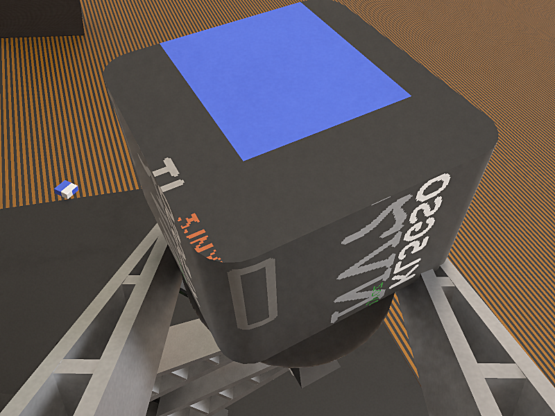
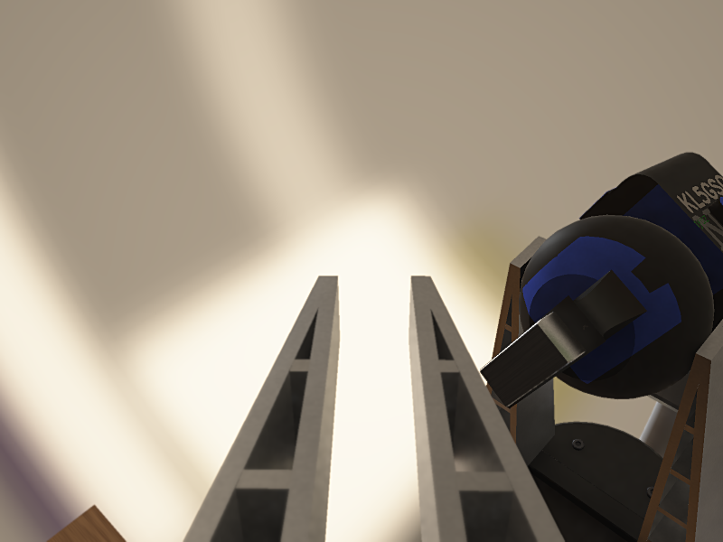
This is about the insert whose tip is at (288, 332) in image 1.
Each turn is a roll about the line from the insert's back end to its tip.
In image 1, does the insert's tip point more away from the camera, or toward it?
Away
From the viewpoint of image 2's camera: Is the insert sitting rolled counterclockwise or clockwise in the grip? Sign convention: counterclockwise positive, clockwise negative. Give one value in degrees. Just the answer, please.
-29
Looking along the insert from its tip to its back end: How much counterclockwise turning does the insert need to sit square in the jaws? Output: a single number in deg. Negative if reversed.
29
